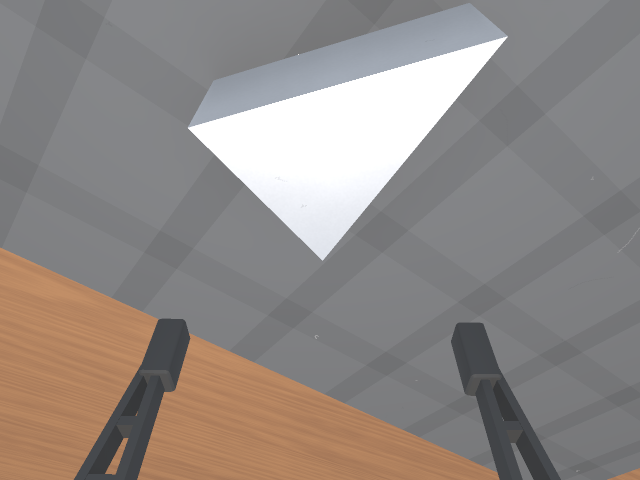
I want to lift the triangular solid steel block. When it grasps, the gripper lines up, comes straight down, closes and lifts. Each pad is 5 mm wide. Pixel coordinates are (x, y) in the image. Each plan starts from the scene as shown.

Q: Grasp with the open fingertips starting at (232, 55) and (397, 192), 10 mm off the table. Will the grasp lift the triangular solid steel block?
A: Yes.

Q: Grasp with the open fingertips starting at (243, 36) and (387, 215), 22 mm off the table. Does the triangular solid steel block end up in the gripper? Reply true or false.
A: true

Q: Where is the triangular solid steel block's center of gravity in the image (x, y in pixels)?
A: (330, 127)

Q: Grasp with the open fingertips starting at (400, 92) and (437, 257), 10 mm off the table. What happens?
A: A finger hits the triangular solid steel block on the way in.

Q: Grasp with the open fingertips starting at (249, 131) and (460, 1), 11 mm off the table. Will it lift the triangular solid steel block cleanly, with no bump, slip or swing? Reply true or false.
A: false

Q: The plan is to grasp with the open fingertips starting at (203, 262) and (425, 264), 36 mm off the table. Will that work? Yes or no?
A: No

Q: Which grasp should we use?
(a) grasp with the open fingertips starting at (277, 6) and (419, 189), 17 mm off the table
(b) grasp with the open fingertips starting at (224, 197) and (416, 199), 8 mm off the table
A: (a)
